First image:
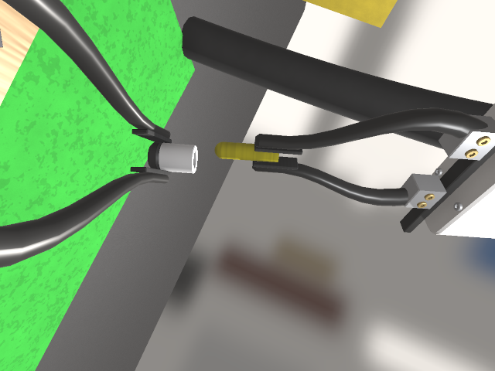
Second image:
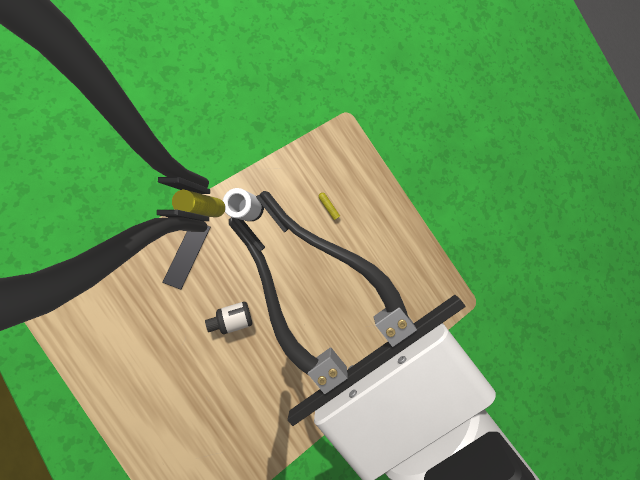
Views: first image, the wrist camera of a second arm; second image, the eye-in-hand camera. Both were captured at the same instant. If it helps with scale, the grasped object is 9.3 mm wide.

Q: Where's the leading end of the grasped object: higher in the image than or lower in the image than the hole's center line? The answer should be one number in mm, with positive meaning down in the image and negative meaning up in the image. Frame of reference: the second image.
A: 5.3

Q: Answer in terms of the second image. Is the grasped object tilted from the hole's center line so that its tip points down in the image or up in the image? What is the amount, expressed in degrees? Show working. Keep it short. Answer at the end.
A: Tip at (219, 208)
30 mm back along its center line: (189, 202)
If it were straight, that would be at (187, 199)
The difference has a component of 3.0 px down in the image
At about 2.48 px/mm, that's 3.0 / 2.48 = 1.2 mm
Its rear end leans asin(1.2 / 30) = 2° that way, so its tip points up in the image
Answer: 2° up

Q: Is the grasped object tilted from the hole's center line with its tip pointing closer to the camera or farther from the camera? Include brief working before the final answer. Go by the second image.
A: If it were straight, the grasped object would be seen about 25° from end-on
It's seen about 23° from end-on
Its rear end leans 25 - 23 = 2° closer to the camera, so its tip points farther from the camera
Answer: Farther

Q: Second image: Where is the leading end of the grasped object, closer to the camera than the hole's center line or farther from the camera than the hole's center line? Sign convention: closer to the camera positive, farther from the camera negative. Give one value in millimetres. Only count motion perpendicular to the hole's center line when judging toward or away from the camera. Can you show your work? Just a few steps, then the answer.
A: The second image: tip at (219, 208), hole at (236, 202)
The first image: tip at (214, 149), hole at (195, 159)
Let g be the gap along the axis, d the offset away from the second image's camera, and s the offset downward in the second image
s ≈ 5.3 mm
In the second image it looks 6.7 mm out along the axis: 0.39 g + 0.92 d - 0.03 s = 6.7
In the first image it looks 10.3 mm out along the axis: 0.98 g + 0.15 d - 0.08 s = 10.3
Solving: g = 10.5 mm, d = 3.0 mm
Answer: -3.0
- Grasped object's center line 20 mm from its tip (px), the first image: (250, 152)
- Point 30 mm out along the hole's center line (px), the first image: (249, 163)
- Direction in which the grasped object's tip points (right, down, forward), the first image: [-1.00, -0.07, 0.03]
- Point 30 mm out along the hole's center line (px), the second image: (210, 193)
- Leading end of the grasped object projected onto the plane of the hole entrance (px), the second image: (227, 210)
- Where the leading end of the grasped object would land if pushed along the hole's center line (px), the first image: (195, 148)
